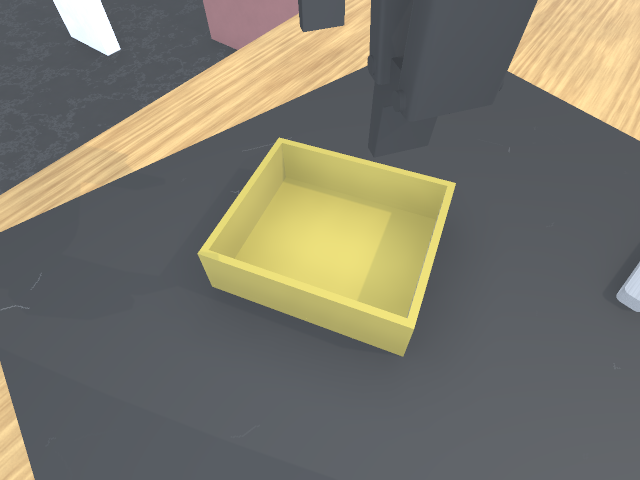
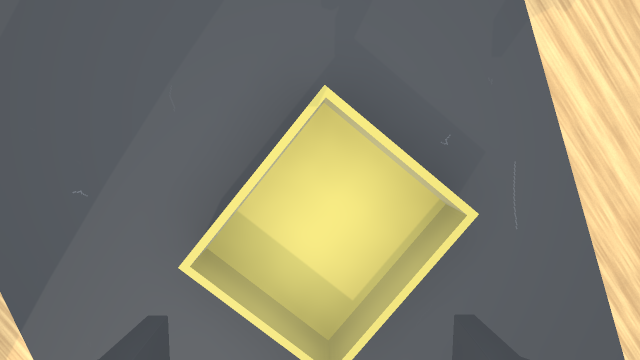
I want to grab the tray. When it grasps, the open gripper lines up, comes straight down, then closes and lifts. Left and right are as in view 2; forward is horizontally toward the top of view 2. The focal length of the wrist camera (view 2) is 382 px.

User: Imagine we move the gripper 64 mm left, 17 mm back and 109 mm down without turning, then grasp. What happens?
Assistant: It's held firmly, and lifts cleanly.
